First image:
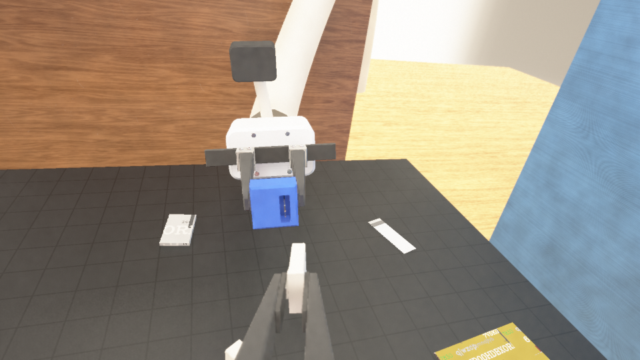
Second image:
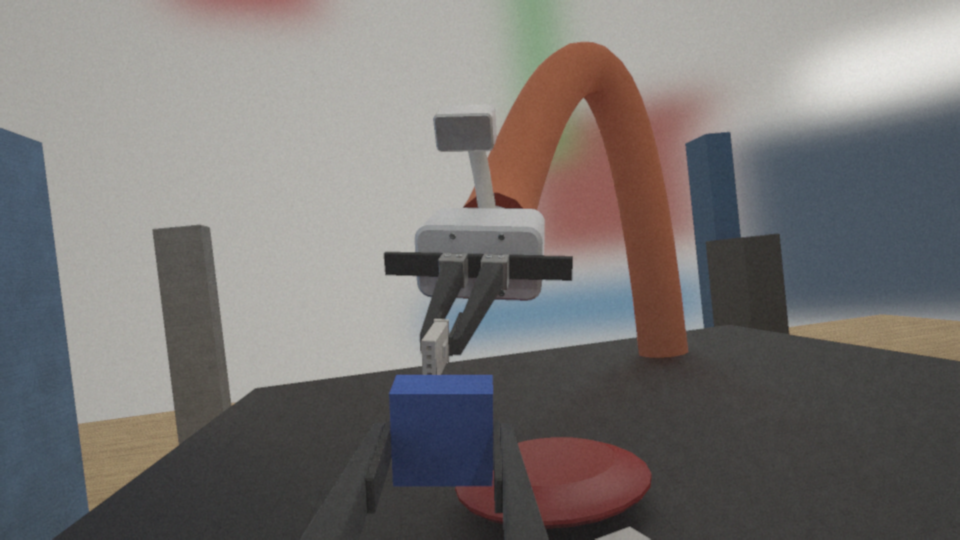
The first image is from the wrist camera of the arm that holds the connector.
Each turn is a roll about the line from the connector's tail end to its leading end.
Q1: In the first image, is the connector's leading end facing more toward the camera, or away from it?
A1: Away

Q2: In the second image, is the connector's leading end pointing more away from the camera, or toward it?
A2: Toward
